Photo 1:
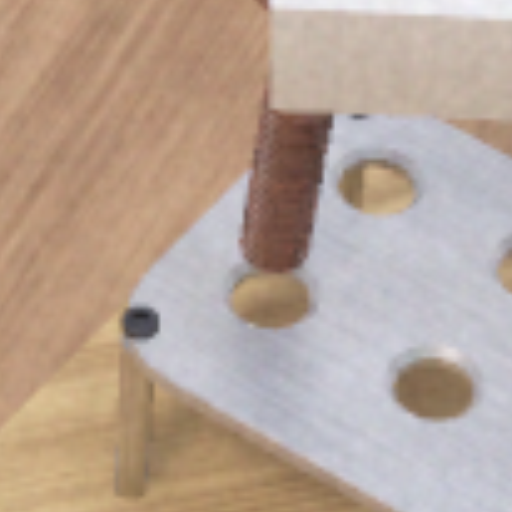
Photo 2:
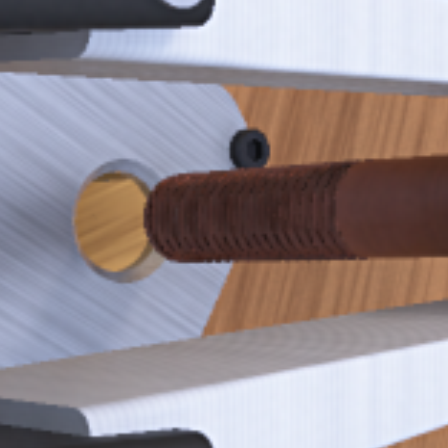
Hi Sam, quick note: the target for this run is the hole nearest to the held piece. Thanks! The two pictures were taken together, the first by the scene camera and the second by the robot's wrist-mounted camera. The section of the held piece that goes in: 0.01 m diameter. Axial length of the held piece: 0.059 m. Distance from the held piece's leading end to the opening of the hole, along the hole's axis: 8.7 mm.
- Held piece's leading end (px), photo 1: (273, 250)
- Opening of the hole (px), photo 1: (271, 291)
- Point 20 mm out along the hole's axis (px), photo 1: (281, 194)
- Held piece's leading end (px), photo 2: (179, 218)
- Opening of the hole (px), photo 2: (126, 220)
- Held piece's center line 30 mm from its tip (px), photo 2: (368, 209)
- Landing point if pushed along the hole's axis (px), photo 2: (128, 220)
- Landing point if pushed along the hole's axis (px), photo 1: (269, 291)

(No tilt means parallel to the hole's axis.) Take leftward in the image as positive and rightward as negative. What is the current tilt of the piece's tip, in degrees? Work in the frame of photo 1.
3°

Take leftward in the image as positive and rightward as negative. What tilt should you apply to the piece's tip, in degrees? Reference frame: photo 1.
-3°

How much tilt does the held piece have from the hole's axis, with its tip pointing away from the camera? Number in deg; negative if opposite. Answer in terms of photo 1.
0

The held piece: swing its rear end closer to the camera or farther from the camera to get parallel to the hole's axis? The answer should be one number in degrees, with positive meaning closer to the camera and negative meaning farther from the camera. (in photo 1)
0

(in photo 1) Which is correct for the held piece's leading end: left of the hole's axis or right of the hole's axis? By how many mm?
Left, 0.3 mm
